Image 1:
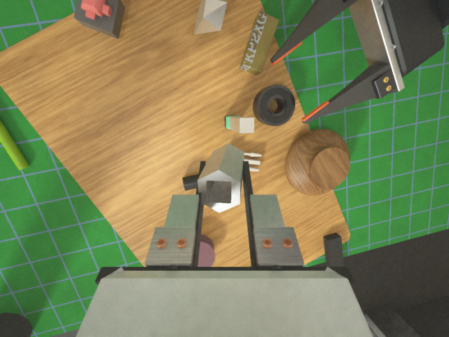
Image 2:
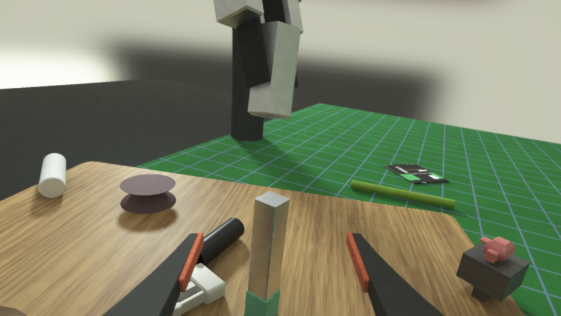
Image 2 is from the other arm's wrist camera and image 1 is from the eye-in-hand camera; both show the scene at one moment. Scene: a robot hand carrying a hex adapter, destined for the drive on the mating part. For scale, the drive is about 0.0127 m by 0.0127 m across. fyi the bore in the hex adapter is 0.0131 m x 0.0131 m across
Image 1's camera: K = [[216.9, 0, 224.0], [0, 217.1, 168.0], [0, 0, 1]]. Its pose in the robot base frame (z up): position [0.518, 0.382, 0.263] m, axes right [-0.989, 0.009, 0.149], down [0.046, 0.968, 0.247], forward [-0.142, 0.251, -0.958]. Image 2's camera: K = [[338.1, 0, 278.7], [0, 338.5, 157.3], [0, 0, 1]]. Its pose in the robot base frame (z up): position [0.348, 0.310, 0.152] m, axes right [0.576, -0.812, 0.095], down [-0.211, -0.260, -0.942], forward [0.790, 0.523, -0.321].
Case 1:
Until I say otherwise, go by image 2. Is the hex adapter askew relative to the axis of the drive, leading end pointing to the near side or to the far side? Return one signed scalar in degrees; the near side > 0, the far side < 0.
+18.2

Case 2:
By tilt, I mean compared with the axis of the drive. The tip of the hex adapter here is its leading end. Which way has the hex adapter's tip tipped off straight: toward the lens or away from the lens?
Toward the lens, by 18.2°.

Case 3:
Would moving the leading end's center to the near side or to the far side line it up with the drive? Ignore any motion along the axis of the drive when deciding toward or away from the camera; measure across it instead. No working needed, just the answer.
near side

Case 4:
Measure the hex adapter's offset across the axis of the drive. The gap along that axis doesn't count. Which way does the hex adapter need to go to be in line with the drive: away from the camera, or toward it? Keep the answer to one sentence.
It needs to go toward the camera.
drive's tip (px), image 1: [246, 125]
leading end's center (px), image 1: [228, 159]
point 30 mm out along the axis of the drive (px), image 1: [257, 127]
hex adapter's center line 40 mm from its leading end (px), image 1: [220, 186]
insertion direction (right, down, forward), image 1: [-0.15, -0.25, 0.96]
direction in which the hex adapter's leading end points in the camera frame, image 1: [0.13, -0.40, 0.91]
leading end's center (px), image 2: [269, 115]
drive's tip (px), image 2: [272, 198]
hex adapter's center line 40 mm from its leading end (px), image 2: [278, 41]
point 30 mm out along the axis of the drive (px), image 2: [278, 139]
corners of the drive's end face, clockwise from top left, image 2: [254, 198], [269, 190], [290, 199], [275, 207]
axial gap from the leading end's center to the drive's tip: 34.1 mm
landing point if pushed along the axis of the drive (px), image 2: [264, 174]
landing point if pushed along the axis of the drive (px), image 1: [221, 151]

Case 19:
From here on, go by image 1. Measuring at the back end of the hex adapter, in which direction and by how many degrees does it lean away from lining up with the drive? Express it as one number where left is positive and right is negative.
+15.6°

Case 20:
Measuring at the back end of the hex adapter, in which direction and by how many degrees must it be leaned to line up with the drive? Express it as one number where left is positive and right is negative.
-15.6°

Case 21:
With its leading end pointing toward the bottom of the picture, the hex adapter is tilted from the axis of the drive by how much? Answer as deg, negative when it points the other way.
-9.3

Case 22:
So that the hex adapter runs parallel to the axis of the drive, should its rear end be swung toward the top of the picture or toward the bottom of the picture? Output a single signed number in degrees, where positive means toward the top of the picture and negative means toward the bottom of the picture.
+9.3
